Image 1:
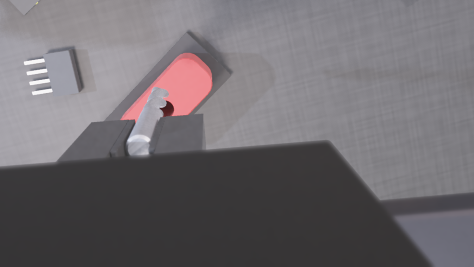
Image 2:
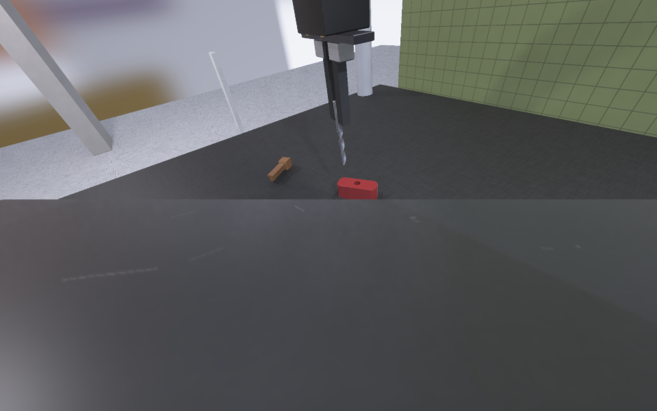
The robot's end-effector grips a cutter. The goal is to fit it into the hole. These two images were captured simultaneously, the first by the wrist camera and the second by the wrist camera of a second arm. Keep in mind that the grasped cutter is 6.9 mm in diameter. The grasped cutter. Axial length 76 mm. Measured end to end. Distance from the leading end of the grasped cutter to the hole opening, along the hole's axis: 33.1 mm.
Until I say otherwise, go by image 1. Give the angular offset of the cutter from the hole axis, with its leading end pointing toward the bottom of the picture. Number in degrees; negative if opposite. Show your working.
Leading end at (160, 92)
50 mm back along its center line: (149, 122)
If it were straight, that would be at (145, 125)
The difference has a component of 2.6 px toward the top of the picture
At about 3.24 px/mm, that's 2.6 / 3.24 = 0.8 mm
Its rear end leans asin(0.8 / 50) = 1° that way, so its leading end points toward the bottom of the picture
=> 1
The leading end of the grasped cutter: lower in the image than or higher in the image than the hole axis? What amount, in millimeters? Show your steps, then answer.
Leading end at (160, 92), hole at (164, 109)
Gap along the axis ≈ 33.1 mm
Pushed straight in, it lands at (167, 78)
Its miss has a component of 31.5 px toward the top of the picture
Scale that way ≈ 2.1 px/mm
Offset = 31.5 / 2.1 = 15.0 mm
=> higher, 15.0 mm
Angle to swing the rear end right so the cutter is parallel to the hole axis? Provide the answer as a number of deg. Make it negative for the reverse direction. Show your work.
Leading end at (160, 92)
50 mm back along its center line: (149, 122)
If it were straight, that would be at (145, 125)
The difference has a component of 4.0 px right
At about 3.38 px/mm, that's 4.0 / 3.38 = 1.2 mm
Its rear end leans asin(1.2 / 50) = 1° that way, so its leading end points left
=> -1
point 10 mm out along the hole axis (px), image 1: (162, 114)
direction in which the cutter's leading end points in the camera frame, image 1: [-0.08, -0.26, 0.96]
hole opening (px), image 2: (357, 183)
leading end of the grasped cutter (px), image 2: (344, 164)
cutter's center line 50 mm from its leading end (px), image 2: (339, 124)
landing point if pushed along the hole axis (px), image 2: (346, 185)
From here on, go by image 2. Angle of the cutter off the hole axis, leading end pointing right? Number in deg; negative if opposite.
1
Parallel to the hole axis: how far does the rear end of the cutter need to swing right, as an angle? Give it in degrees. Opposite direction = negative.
1
